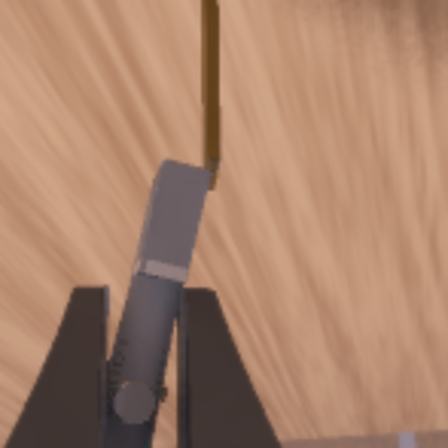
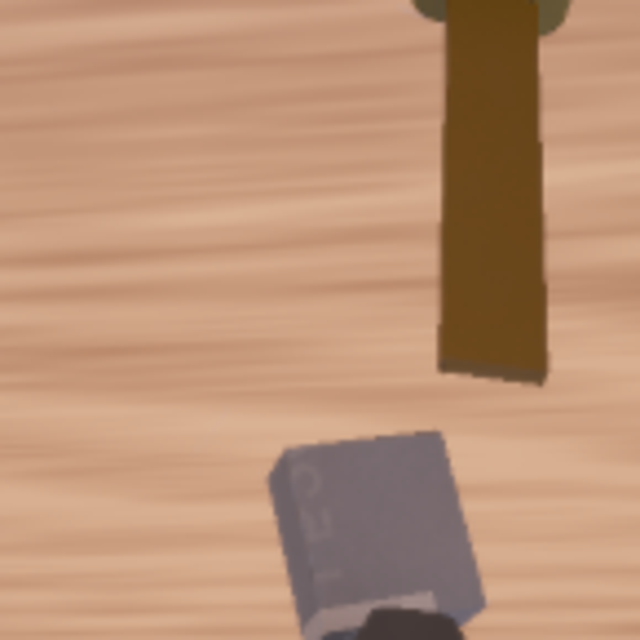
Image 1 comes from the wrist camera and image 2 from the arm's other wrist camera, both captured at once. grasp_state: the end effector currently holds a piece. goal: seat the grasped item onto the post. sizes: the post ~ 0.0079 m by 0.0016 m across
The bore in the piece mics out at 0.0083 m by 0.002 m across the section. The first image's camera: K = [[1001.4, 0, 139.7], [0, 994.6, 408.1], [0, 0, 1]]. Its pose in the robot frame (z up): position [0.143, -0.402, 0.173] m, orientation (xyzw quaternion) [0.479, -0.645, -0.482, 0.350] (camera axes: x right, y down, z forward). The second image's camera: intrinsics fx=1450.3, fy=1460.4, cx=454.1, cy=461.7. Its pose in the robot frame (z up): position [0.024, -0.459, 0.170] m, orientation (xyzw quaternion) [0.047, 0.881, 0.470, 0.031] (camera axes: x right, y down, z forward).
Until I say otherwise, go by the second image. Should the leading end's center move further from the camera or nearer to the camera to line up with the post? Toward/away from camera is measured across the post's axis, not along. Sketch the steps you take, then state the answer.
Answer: The second image: leading end at (353, 451), post at (493, 375)
The first image: leading end at (181, 173), post at (211, 176)
Let g be the gap along the axis, d the offset away from the second image's camera, and s the offset to the right in the second image
s ≈ -9.8 mm
In the second image it looks 5.3 mm out along the axis: 0.8 g + 0.6 d + 0.04 s = 5.3
In the first image it looks -3.5 mm across the axis (right is positive): -1.0 d + 0.08 s = -3.5
Solving: g = 5.1 mm, d = 2.7 mm
So: nearer
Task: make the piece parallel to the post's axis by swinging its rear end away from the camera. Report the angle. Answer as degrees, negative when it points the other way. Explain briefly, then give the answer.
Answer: If it were straight, the piece would be seen about 56° from end-on
It's seen about 71° from end-on
Its rear end leans 71 - 56 = 15° further from the camera, so its leading end points nearer to the camera
So: -15
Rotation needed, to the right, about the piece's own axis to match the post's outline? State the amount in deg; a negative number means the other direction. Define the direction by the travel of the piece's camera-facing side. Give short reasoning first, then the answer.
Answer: Across its leading end, its midline runs from (273, 461) to (430, 442)
Matched to the post, that would run from (271, 464) to (432, 439)
So it's rolled about 6° to the right
So: -6
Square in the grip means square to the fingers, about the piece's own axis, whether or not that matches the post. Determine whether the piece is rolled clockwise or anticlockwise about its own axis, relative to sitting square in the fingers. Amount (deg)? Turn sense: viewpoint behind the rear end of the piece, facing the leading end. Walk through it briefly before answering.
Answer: Across its leading end, its midline runs from (273, 461) to (430, 442)
Square in the fingers, that would run from (272, 463) to (432, 440)
So it's rolled about 4° clockwise
So: 4 degrees clockwise
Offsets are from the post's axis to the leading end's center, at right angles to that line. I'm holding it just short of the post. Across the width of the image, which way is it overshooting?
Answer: To the left.
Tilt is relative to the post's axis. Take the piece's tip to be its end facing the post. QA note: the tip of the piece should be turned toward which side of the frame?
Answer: Right
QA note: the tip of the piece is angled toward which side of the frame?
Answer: Left
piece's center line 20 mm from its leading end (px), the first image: (144, 337)
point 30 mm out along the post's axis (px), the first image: (214, 397)
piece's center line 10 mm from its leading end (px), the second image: (386, 585)
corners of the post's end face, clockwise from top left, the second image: (442, 362), (548, 377), (542, 389), (438, 374)
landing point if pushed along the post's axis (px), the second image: (357, 394)
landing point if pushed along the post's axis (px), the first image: (181, 136)
